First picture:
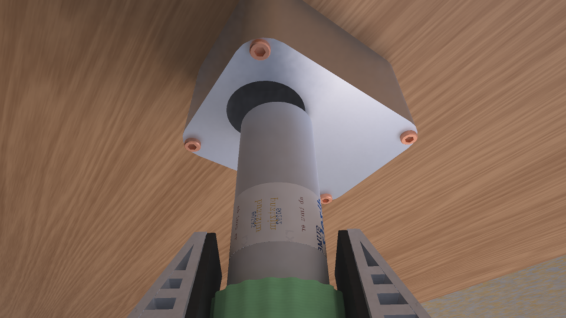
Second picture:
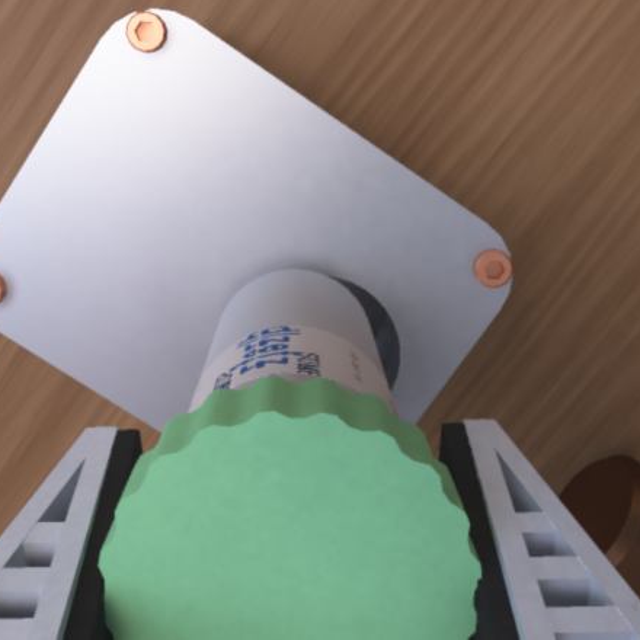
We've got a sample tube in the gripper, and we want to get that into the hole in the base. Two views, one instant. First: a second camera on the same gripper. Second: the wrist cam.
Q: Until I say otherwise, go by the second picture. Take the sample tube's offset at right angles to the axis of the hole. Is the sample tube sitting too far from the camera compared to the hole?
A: No
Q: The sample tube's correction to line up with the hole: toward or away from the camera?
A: Away
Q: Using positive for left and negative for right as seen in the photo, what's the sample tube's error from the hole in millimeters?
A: +3.8 mm
